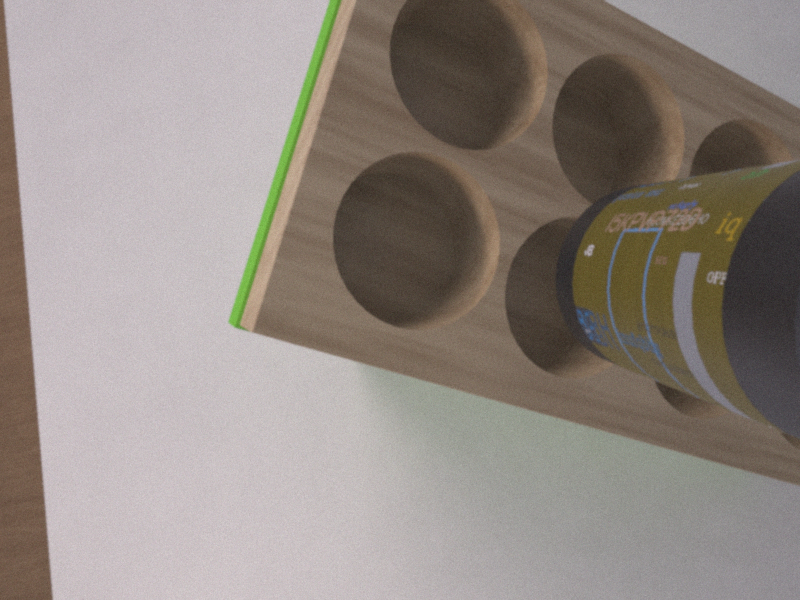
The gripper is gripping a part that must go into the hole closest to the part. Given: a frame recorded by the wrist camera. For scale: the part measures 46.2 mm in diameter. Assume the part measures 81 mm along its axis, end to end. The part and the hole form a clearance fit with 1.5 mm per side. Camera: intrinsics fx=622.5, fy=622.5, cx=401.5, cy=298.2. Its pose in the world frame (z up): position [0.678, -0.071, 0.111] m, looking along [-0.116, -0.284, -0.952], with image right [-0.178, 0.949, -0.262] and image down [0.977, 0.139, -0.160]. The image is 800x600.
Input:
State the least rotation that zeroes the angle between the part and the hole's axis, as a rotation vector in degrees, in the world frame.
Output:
[-9, -5, 4]
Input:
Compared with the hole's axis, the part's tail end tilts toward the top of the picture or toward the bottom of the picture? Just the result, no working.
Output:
down
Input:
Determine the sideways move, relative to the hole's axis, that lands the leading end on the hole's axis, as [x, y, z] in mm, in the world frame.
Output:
[5.1, 2.2, -2.0]
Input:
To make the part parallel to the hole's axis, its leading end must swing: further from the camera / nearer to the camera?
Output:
nearer
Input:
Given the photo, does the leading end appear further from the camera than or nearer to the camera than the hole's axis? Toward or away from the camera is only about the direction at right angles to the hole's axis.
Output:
nearer
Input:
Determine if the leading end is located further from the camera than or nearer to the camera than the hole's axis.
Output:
nearer
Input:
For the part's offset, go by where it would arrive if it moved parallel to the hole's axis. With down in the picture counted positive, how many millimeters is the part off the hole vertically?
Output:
-5.6 mm
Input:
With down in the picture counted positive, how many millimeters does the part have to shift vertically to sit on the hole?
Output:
5.6 mm
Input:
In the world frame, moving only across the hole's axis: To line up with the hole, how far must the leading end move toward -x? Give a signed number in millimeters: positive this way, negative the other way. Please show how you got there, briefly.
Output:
Move toward the bottom of the picture ≈ 5.6 mm, along [0.97, 0.14, -0.18]
Move further from the camera ≈ 1.8 mm, along [-0.22, 0.80, -0.55]
x: 5.6 × 0.97 + 1.8 × -0.22 = 5.0 mm
Final answer: -5.0
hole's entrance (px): [577, 297]
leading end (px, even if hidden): [637, 276]
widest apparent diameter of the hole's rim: 162 px
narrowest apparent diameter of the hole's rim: 137 px
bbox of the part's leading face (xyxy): [560, 194, 711, 356]
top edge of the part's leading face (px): [640, 194]
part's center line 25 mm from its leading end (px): [697, 283]
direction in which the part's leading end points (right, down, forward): [-0.15, -0.10, 0.98]
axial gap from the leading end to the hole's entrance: 28.9 mm
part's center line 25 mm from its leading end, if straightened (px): [715, 274]
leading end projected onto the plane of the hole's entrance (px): [572, 278]
